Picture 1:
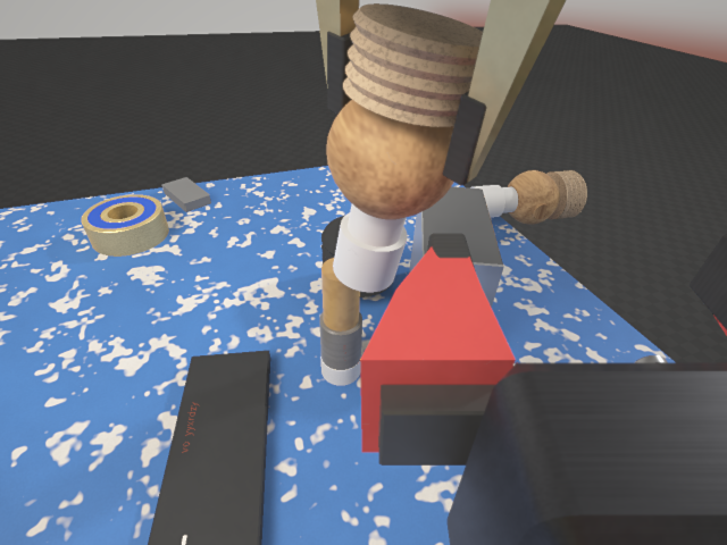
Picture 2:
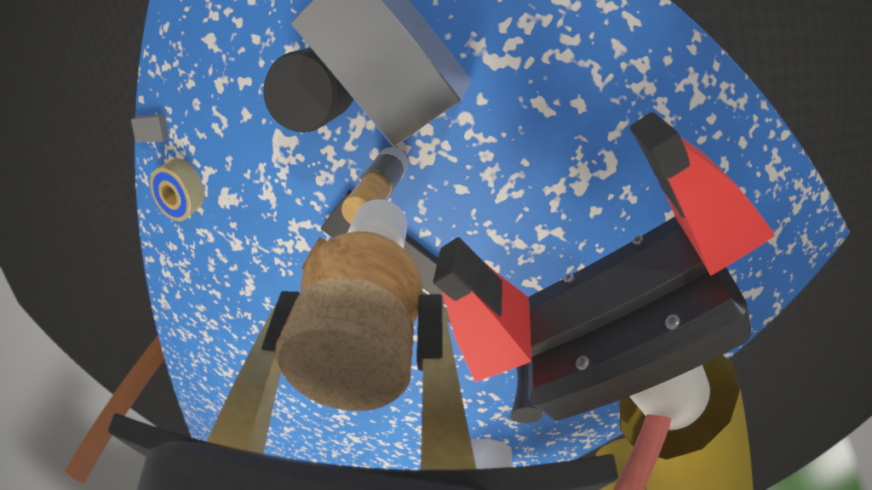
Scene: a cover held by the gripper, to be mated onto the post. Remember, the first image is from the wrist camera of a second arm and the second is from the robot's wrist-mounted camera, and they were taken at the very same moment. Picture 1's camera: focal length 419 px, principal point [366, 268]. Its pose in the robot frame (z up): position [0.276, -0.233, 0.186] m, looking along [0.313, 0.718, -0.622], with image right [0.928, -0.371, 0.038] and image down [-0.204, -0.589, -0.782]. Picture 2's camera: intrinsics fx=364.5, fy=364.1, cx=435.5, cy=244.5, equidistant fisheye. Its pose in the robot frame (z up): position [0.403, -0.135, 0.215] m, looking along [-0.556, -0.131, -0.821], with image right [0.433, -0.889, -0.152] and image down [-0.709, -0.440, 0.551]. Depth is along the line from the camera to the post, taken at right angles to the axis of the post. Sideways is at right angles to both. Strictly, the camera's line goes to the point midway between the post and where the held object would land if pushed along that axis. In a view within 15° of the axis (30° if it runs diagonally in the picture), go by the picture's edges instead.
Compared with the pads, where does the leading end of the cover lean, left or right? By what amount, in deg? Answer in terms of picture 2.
0 deg
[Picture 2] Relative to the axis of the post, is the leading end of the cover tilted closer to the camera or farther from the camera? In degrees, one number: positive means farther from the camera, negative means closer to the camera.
8
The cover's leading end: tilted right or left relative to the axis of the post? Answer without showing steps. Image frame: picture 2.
Left
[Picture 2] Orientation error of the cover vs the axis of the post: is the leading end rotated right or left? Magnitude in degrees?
Left, 6 deg
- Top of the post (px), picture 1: [341, 268]
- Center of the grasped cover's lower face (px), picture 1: [363, 270]
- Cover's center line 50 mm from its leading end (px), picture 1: [399, 131]
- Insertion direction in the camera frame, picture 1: [-0.04, 0.78, 0.62]
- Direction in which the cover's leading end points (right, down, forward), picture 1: [-0.19, 0.73, 0.66]
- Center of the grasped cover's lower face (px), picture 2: [380, 223]
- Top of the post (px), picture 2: [357, 212]
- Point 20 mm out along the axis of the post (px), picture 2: [340, 237]
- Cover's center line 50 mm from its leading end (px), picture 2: [357, 305]
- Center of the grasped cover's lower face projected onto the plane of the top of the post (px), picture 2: [384, 215]
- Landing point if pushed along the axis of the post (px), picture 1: [363, 284]
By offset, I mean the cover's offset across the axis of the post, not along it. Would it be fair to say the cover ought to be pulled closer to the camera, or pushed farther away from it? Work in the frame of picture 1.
pushed
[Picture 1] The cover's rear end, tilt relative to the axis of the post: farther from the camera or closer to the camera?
Closer
